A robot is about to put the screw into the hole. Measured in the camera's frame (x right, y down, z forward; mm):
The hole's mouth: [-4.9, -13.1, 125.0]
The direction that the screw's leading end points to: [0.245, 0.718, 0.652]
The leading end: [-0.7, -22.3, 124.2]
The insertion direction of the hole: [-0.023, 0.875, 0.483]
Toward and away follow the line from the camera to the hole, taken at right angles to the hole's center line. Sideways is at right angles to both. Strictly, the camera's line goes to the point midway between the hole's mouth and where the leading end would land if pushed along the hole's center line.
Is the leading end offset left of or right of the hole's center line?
Right
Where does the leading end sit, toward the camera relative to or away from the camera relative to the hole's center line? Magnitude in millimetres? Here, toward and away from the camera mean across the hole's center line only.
Away, 3.7 mm
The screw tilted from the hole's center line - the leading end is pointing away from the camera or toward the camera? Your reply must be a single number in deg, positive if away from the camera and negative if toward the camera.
+13
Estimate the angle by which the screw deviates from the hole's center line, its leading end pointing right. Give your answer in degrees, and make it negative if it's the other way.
+16
